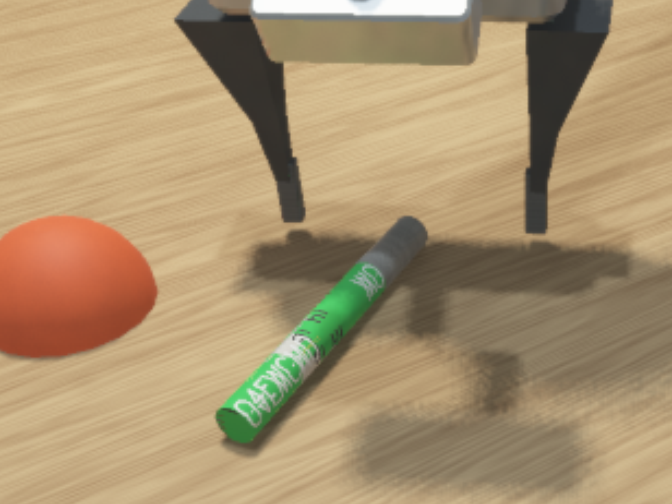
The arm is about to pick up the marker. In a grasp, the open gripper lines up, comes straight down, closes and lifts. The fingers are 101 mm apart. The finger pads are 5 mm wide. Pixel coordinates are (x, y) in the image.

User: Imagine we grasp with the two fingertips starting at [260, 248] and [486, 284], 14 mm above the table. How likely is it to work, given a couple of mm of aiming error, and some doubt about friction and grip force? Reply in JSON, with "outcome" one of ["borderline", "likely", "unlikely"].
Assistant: {"outcome": "unlikely"}
